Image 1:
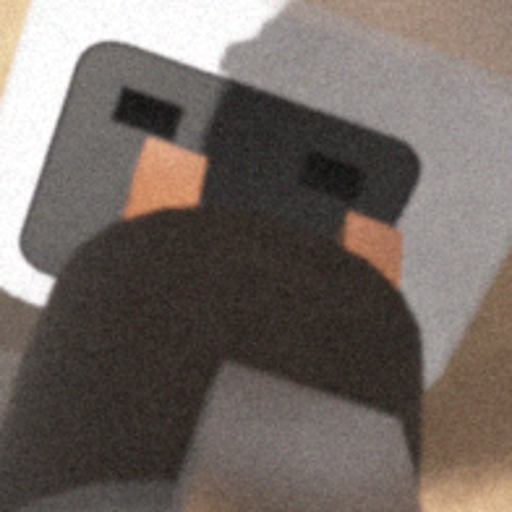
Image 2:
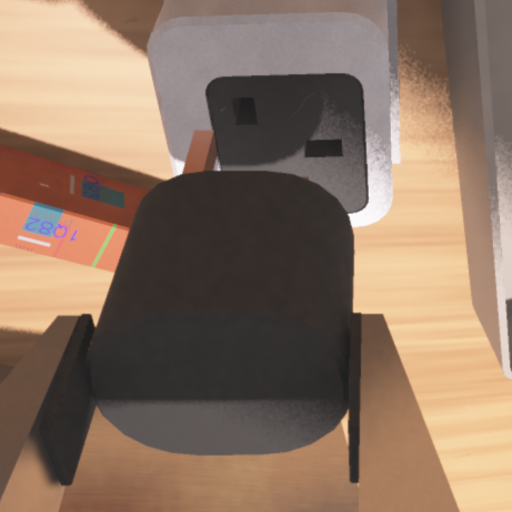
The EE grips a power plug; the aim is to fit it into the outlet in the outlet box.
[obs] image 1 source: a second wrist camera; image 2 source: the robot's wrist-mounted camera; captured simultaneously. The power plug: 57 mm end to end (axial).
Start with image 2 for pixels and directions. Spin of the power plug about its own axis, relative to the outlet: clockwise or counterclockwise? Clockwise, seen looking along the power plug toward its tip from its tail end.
Clockwise
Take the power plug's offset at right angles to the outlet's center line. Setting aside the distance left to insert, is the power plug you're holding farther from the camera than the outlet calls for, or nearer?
Nearer
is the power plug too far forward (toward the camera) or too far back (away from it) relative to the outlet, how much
too far forward, 1.4 mm
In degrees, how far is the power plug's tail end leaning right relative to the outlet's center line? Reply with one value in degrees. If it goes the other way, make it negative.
0
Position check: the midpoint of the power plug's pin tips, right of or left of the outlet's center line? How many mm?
Left, 6.6 mm
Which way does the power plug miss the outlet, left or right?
left
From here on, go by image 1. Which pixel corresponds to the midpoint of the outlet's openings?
[216, 208]
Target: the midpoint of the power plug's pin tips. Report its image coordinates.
[240, 261]
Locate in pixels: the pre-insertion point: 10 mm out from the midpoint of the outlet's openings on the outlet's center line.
[205, 260]
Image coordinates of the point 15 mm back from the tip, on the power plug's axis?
[224, 352]
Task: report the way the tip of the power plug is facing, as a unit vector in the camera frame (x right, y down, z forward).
[-0.02, -0.62, 0.79]
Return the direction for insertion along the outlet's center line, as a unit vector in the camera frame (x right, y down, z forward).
[-0.02, -0.61, 0.79]
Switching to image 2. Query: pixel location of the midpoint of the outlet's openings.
[291, 149]
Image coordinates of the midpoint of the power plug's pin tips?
[256, 182]
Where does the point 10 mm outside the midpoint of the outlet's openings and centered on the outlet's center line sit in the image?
[287, 175]
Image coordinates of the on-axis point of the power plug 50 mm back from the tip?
[224, 360]
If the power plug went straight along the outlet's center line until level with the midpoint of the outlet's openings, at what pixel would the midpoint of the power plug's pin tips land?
[263, 140]
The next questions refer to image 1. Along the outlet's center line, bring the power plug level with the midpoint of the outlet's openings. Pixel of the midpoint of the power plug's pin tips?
[256, 177]
